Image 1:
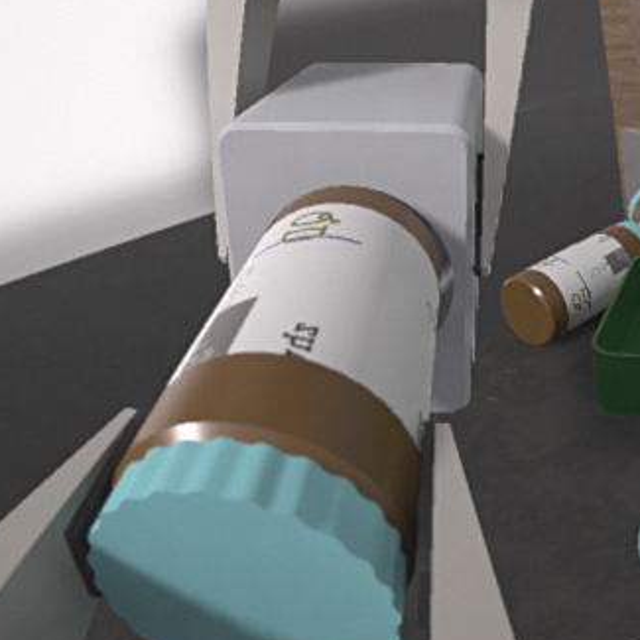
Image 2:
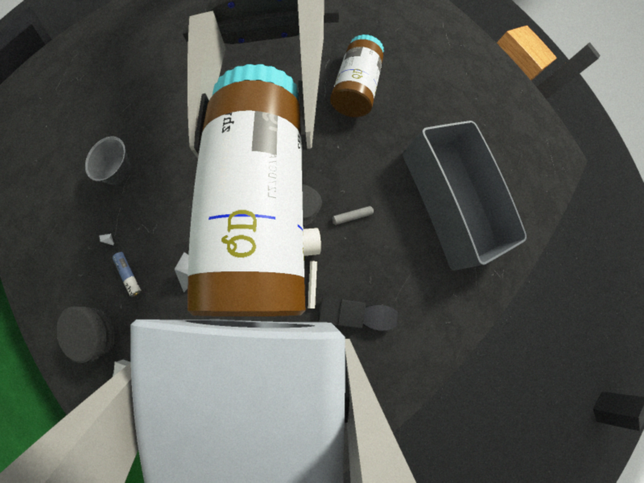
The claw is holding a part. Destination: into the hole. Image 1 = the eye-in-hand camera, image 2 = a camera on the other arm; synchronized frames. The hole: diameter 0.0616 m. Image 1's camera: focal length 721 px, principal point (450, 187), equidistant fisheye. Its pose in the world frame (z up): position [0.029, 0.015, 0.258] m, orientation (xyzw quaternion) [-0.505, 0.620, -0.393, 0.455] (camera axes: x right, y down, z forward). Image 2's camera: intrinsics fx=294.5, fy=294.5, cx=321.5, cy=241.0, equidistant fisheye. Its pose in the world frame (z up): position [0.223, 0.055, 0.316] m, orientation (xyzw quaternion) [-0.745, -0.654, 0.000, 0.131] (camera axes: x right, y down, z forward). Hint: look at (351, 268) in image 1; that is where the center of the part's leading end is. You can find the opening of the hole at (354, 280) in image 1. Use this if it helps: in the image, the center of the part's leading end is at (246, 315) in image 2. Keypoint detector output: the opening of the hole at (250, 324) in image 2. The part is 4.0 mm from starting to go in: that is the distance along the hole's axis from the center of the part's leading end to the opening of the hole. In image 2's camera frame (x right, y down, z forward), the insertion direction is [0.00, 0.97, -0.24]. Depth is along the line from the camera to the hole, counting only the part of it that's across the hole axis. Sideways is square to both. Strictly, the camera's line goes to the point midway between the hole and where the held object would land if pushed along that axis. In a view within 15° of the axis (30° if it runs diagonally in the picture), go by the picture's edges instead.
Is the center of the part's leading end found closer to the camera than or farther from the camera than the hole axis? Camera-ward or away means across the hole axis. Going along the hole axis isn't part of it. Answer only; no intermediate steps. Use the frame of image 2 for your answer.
closer

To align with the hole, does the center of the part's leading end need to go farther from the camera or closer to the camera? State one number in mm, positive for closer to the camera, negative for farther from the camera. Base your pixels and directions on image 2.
-5.8

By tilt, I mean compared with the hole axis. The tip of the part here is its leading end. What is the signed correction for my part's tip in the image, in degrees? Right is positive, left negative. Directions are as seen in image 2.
-2°

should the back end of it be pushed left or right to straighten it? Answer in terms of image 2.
right
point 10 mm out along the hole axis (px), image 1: (347, 295)
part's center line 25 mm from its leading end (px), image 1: (337, 308)
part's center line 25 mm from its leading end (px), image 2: (246, 261)
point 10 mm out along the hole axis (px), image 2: (250, 303)
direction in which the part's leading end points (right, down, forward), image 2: [0.04, 0.97, -0.23]
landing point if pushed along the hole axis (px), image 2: (246, 324)
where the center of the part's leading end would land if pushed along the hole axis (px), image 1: (353, 262)
